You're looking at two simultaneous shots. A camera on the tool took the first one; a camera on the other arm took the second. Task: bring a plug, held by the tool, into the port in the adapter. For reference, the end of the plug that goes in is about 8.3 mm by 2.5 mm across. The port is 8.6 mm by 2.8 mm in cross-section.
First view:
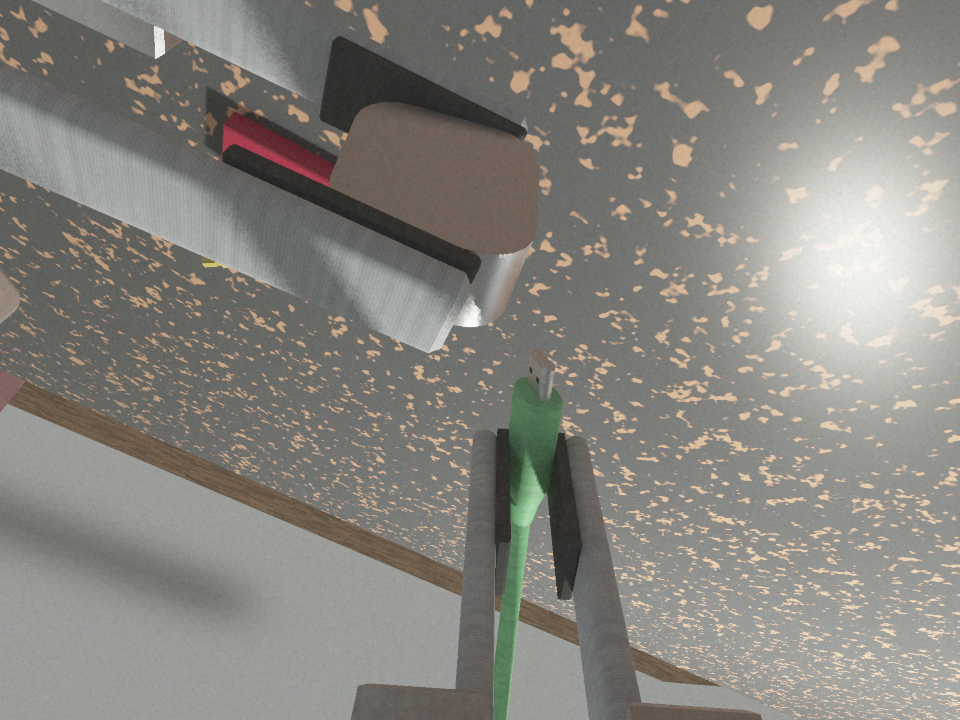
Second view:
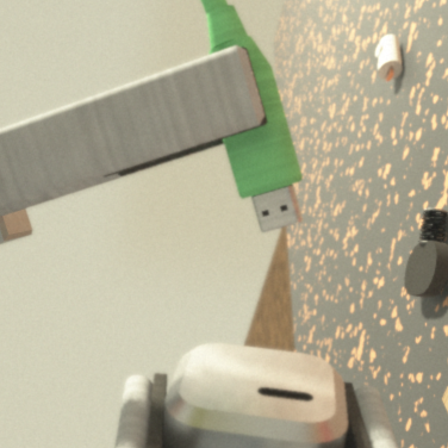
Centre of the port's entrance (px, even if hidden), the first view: (403, 234)
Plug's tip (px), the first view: (542, 358)
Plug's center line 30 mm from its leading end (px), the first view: (525, 484)
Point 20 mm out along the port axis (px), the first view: (388, 315)
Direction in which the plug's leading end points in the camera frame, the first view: [0.07, -0.87, -0.49]
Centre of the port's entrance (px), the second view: (285, 394)
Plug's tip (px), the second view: (282, 227)
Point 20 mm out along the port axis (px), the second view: (301, 272)
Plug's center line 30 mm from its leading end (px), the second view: (235, 64)
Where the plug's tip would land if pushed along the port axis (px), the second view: (271, 317)
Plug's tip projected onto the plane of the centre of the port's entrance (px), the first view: (578, 292)

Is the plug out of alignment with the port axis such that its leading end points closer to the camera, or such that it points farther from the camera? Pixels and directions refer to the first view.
Farther

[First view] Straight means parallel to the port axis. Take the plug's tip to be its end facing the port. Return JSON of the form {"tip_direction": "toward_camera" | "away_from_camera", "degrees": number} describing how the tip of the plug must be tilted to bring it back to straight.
{"tip_direction": "toward_camera", "degrees": 21}

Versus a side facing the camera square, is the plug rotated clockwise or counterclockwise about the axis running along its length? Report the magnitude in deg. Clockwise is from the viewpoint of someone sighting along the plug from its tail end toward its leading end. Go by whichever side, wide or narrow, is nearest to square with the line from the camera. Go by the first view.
Clockwise, 25°

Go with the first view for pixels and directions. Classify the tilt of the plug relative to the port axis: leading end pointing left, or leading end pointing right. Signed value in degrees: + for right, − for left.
-14

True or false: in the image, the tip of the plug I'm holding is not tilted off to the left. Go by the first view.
False

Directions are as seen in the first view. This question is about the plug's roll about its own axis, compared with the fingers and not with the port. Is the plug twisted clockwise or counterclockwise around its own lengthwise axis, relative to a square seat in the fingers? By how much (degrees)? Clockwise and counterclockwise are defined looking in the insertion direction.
Clockwise, 18°

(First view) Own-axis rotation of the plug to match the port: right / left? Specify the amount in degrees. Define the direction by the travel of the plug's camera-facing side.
Left, 18°

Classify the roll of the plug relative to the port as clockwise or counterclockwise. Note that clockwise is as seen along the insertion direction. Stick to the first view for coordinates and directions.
Clockwise

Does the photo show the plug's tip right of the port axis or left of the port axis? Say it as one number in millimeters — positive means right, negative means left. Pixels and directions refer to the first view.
29.4

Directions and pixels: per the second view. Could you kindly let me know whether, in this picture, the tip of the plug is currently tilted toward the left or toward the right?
The tip is tilted toward the right.

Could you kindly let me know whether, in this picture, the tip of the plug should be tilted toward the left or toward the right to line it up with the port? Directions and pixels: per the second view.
The tip should be tilted toward the left.
